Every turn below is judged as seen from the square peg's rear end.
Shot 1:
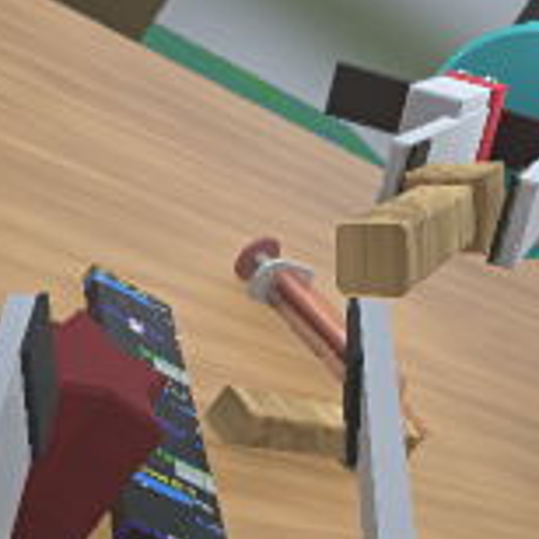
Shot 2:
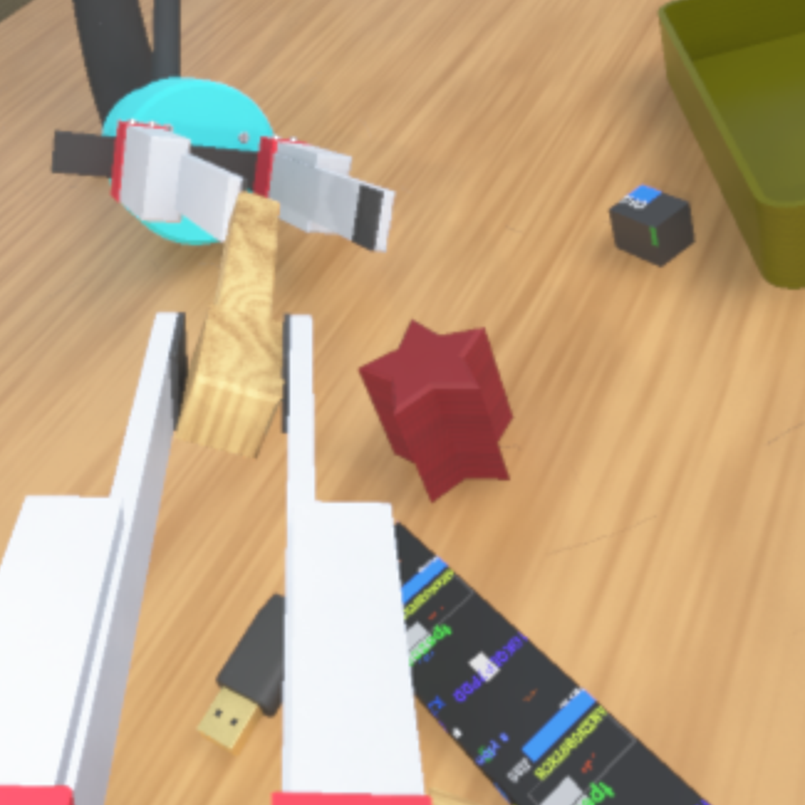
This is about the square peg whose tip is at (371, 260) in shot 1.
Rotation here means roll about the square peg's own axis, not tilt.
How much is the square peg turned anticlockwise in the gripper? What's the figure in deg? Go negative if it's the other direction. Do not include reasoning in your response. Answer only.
-17
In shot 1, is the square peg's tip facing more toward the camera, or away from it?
toward
